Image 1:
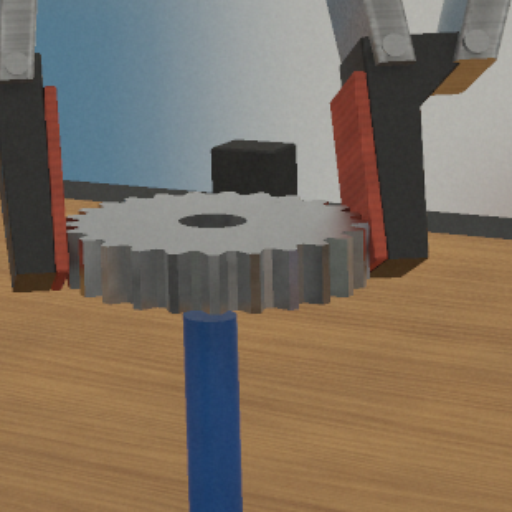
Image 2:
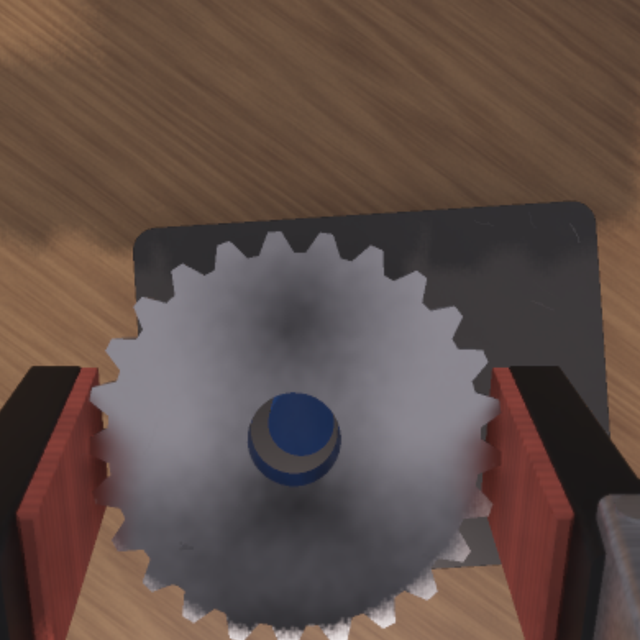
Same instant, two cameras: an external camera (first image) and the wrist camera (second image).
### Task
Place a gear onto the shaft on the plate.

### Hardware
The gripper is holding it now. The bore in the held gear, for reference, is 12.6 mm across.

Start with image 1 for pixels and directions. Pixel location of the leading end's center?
(214, 276)

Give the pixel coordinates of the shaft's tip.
(209, 314)

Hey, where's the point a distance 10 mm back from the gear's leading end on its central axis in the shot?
(212, 224)

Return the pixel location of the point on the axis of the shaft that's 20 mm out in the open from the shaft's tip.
(206, 211)

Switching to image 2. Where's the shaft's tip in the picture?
(301, 422)

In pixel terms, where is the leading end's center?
(294, 429)

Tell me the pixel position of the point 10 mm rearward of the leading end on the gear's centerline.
(294, 438)

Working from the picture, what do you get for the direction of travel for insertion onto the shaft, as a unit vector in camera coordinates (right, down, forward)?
[0.00, 0.01, 1.00]

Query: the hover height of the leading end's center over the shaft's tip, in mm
7.4 mm

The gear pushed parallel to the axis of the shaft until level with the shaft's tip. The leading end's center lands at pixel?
(294, 424)

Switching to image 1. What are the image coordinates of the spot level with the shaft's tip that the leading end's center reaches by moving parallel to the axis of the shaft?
(215, 314)
